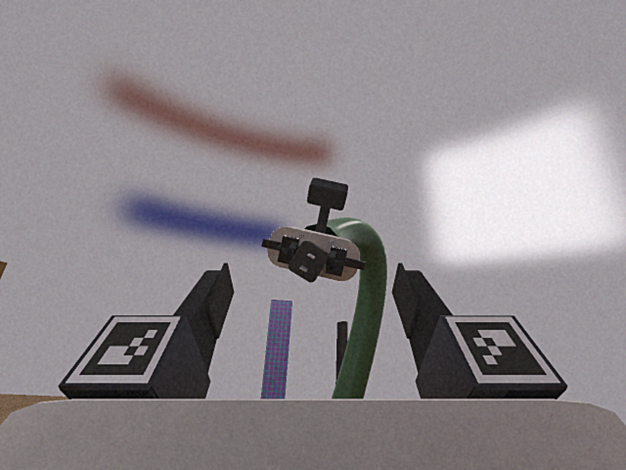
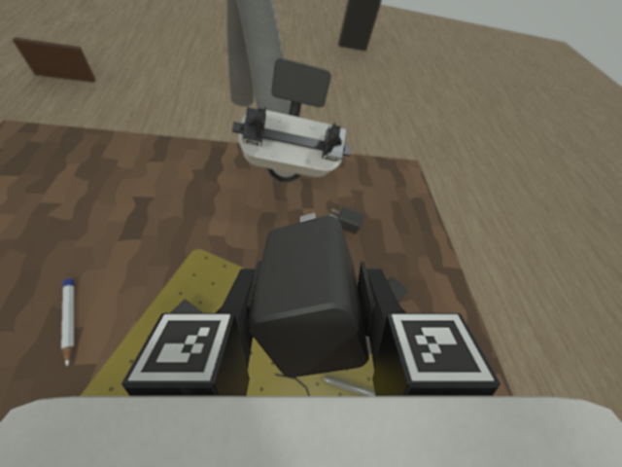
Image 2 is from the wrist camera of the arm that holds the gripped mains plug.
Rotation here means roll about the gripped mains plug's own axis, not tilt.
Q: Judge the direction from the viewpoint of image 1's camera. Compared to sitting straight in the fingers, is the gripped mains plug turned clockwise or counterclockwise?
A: Clockwise
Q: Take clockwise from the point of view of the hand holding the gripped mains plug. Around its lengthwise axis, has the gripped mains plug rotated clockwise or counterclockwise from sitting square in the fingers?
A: Counterclockwise
